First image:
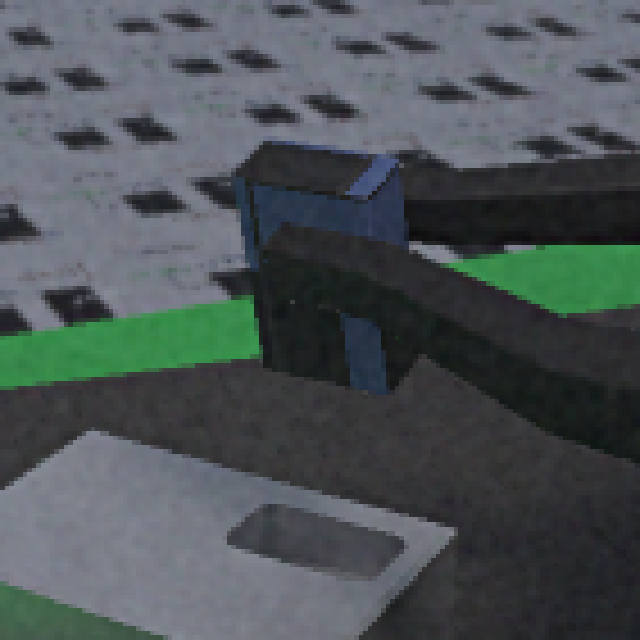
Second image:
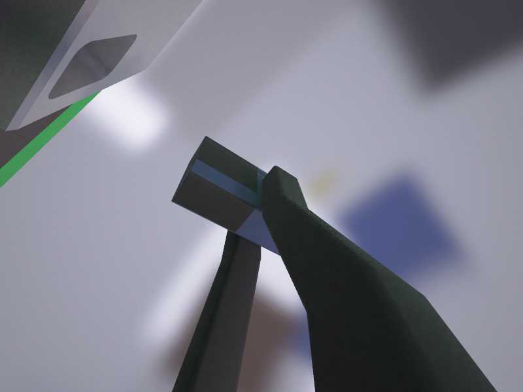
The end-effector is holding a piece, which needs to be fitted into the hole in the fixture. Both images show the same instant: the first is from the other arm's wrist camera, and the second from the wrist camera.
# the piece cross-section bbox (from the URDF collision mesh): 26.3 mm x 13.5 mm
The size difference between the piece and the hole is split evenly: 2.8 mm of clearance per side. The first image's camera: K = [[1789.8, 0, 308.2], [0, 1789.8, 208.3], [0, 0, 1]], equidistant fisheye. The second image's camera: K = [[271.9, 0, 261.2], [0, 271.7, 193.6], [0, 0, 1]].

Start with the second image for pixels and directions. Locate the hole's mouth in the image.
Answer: [98, 63]
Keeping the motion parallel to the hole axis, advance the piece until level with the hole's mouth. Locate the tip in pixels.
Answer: [85, 75]
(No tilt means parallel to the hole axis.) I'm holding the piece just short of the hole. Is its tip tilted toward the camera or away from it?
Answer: Away from the camera.
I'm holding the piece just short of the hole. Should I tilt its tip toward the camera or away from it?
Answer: Toward the camera.
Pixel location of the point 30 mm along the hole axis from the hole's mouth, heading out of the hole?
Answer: [183, 141]
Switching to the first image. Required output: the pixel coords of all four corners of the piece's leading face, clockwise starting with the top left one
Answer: [294, 328], [422, 354], [390, 397], [260, 368]
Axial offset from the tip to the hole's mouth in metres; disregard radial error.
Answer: 0.0365 m
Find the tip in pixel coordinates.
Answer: [341, 361]
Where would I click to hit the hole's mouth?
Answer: [315, 541]
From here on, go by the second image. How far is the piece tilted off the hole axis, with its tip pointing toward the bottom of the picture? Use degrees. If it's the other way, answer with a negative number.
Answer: 12
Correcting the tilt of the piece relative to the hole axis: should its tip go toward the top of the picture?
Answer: Yes
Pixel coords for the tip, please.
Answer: [189, 165]
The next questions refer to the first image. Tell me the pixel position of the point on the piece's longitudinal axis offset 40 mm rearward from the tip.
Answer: [315, 170]
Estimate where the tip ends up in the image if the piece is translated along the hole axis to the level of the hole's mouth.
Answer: [337, 536]
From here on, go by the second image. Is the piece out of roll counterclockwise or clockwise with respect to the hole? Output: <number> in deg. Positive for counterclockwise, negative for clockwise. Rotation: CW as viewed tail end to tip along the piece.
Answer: 0
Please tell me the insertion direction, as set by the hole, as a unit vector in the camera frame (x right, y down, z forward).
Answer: [-0.66, -0.63, -0.41]
